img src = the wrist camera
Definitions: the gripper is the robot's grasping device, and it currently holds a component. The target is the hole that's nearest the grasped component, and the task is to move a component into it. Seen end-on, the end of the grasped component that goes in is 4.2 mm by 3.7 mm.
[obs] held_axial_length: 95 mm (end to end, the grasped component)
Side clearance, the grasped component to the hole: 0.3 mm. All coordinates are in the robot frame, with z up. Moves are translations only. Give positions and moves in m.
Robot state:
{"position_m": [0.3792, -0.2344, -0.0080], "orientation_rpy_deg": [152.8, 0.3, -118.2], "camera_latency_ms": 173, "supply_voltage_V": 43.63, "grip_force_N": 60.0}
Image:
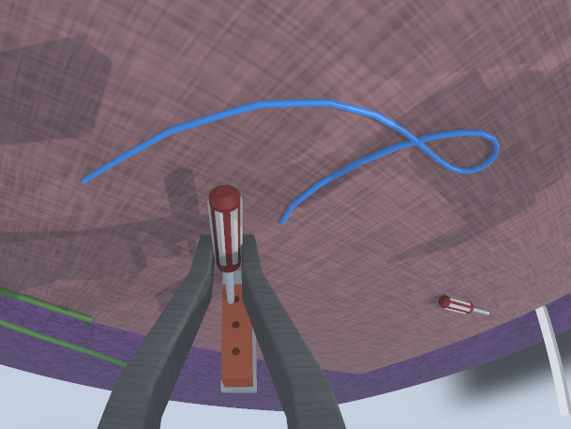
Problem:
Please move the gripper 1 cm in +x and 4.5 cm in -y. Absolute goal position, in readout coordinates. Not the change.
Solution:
[0.3892, -0.2794, -0.0080]

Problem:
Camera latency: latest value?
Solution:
173 ms
